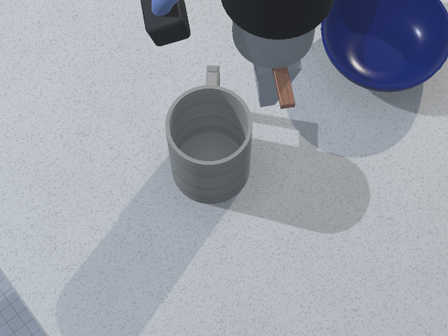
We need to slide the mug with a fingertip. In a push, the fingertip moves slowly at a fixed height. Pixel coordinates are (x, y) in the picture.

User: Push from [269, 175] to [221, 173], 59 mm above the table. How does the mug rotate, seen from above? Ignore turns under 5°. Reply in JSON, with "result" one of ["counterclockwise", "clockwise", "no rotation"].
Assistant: {"result": "clockwise"}
